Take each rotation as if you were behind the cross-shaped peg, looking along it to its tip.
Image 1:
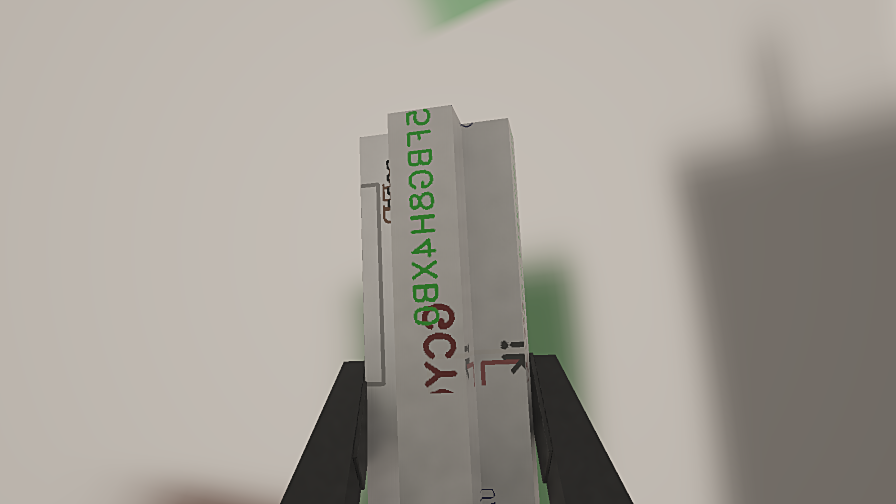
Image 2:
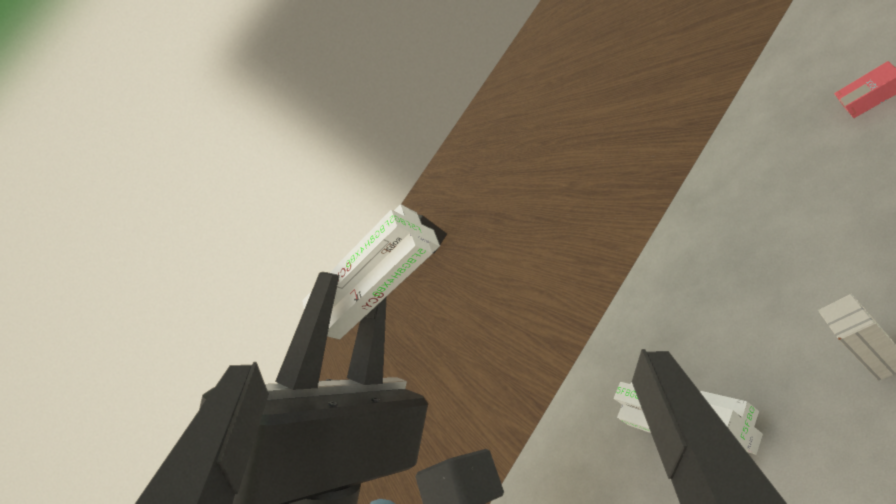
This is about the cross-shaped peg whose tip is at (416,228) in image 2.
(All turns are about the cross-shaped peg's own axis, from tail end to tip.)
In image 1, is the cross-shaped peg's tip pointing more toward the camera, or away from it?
away

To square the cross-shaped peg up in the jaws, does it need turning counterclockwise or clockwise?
clockwise

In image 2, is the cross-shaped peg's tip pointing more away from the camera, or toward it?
toward
